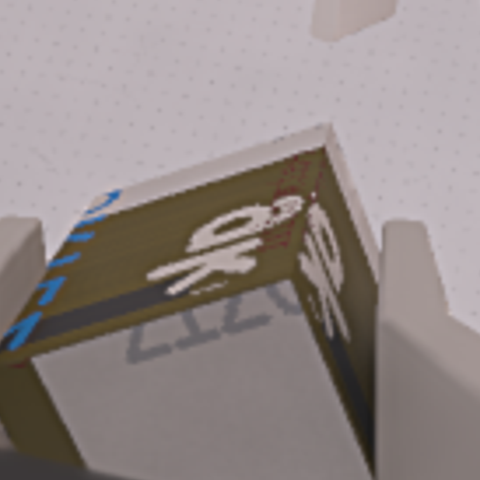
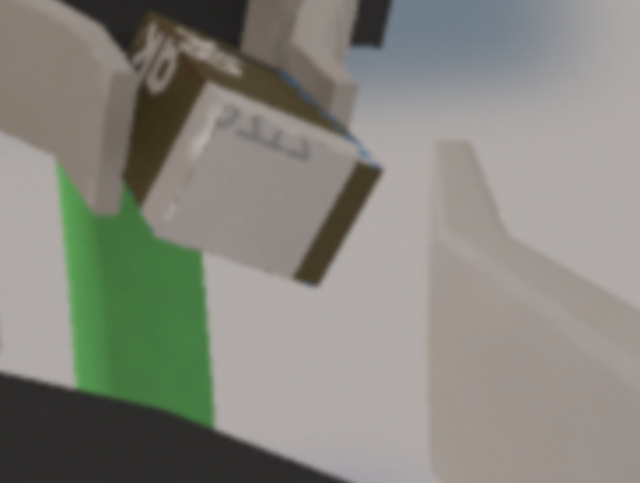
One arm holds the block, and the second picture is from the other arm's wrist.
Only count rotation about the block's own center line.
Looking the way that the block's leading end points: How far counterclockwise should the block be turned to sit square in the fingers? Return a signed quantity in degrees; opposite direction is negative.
-19

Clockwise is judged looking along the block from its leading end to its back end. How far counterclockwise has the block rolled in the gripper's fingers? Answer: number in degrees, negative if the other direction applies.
-19

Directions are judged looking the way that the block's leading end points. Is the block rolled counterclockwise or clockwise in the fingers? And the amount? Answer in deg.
counterclockwise, 19°

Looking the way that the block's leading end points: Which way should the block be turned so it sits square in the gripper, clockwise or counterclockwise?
clockwise

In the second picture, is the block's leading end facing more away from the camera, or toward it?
toward
